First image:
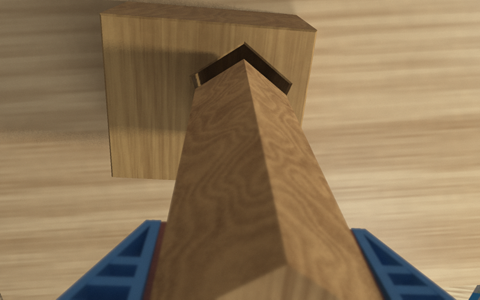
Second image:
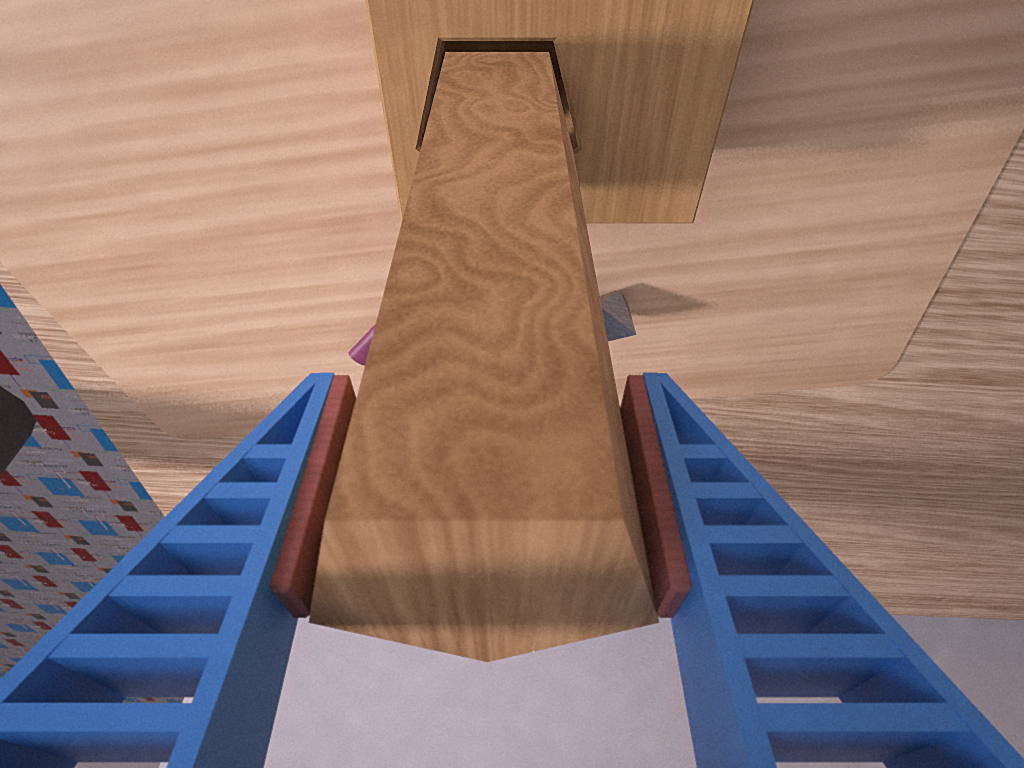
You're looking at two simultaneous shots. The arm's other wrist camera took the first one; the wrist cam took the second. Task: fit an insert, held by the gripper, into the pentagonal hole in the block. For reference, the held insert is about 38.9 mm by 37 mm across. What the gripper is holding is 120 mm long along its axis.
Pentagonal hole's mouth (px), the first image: x=239, y=96
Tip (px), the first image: x=239, y=105
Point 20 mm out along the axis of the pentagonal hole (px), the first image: x=241, y=111
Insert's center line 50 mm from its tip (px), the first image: x=246, y=158
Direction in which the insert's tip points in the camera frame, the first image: [-0.04, -0.44, 0.90]
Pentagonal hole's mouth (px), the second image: x=498, y=121
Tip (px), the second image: x=498, y=124
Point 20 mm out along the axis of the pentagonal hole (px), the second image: x=497, y=154
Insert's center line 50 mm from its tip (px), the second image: x=494, y=231
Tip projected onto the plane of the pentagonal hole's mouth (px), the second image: x=498, y=113
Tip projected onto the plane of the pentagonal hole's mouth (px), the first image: x=239, y=100

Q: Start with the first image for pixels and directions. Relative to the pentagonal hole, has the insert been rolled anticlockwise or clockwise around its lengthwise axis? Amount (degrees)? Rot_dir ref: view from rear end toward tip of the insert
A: 0°

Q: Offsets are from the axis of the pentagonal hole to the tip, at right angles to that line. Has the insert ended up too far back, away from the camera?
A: Yes

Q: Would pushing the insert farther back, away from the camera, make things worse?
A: Yes

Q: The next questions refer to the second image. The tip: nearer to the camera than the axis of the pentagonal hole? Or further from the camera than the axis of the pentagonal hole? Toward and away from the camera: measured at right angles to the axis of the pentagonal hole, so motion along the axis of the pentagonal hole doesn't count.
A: Nearer
